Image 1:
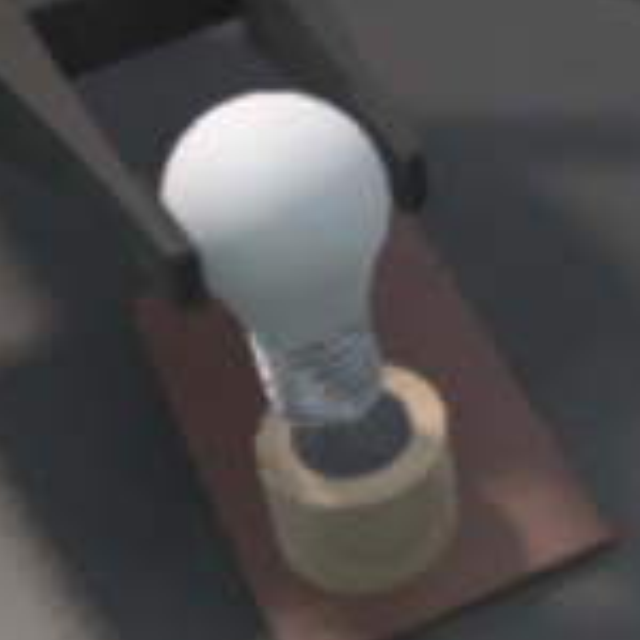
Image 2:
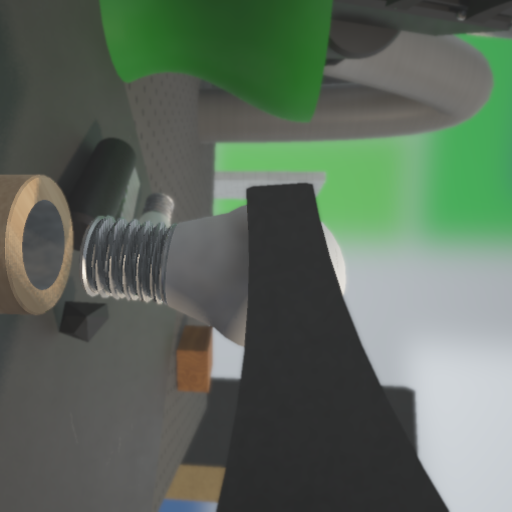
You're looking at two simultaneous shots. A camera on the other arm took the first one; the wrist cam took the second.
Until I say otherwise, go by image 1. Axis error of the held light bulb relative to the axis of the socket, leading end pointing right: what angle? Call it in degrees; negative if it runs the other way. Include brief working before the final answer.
Leading end at (328, 389)
30 mm back along its center line: (286, 234)
If it were straight, that would be at (299, 243)
The difference has a component of 11.4 px left
At about 7.67 px/mm, that's 11.4 / 7.67 = 1.5 mm
Its tail end leans asin(1.5 / 30) = 3° that way, so its leading end points right
Answer: 3

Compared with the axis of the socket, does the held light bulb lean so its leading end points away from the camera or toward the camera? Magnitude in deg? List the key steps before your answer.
Leading end at (328, 389)
30 mm back along its center line: (286, 234)
If it were straight, that would be at (299, 243)
The difference has a component of 12.4 px away from the camera
At about 5.08 px/mm, that's 12.4 / 5.08 = 2.4 mm
Its tail end leans asin(2.4 / 30) = 5° that way, so its leading end points toward the camera
Answer: Toward, 5°
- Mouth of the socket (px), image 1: (351, 430)
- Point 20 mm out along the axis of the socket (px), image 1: (335, 342)
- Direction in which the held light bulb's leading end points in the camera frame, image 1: [0.03, 0.76, 0.65]
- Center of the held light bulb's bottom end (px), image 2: (95, 255)
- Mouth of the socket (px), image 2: (45, 244)
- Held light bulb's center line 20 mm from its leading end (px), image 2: (190, 266)
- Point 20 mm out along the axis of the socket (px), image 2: (141, 246)
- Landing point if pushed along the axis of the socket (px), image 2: (48, 253)
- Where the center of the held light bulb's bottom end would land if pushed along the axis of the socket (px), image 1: (337, 432)

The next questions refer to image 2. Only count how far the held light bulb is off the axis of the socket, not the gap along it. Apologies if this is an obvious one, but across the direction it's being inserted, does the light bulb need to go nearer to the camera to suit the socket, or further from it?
nearer

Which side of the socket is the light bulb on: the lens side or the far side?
the far side
